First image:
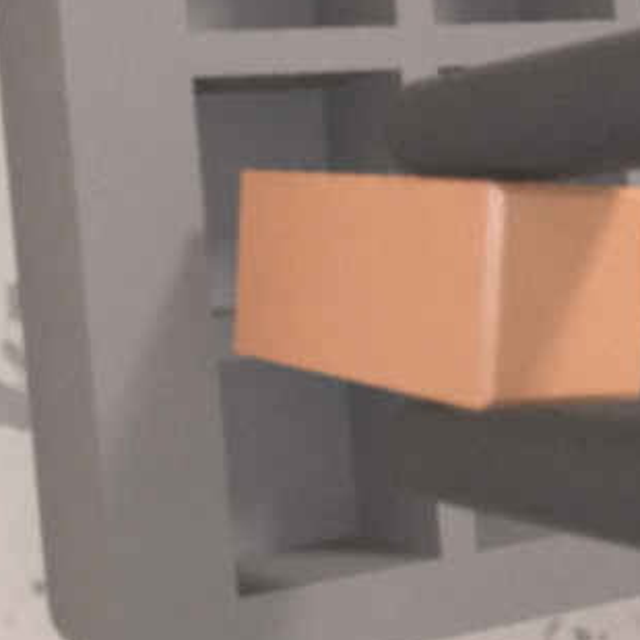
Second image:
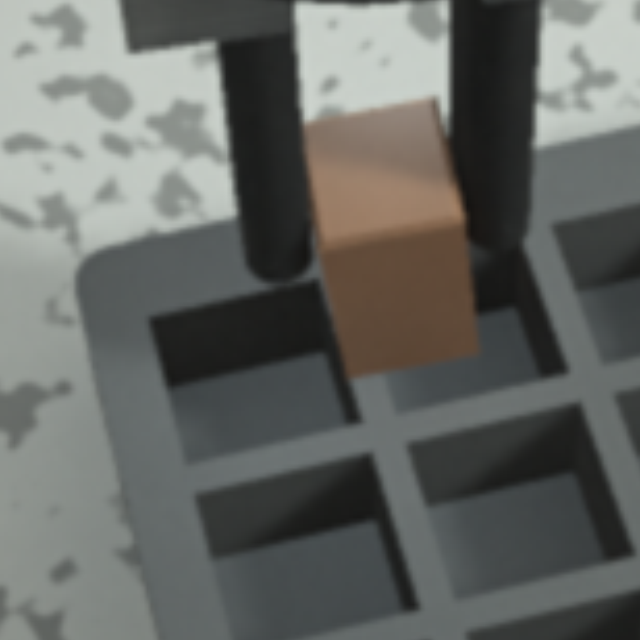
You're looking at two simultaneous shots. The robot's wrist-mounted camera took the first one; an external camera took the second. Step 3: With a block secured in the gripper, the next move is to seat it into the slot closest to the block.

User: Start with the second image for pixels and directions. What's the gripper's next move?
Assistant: Tilt the block's back end 3.7° right and 7.8° farther from the camera, pivoting on its tip. Turn it 5.4° counterclockwise, as seen from its back end. Shift the block 8.4 mm right. Then guide it straight in.
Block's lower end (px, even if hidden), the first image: (309, 261)
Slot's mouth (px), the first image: (309, 189)
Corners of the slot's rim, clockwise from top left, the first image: (191, 77), (401, 68), (420, 294), (213, 317)
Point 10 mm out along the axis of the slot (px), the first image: (350, 184)
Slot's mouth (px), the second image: (458, 321)
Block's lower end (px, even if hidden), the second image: (402, 310)
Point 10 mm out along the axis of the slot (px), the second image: (459, 283)
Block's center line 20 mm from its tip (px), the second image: (391, 249)
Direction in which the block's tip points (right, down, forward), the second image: [0.09, 0.38, 0.92]
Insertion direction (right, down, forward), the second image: [0.03, 0.51, 0.86]
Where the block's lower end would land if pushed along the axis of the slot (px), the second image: (402, 321)
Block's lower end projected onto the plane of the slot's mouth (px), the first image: (298, 261)
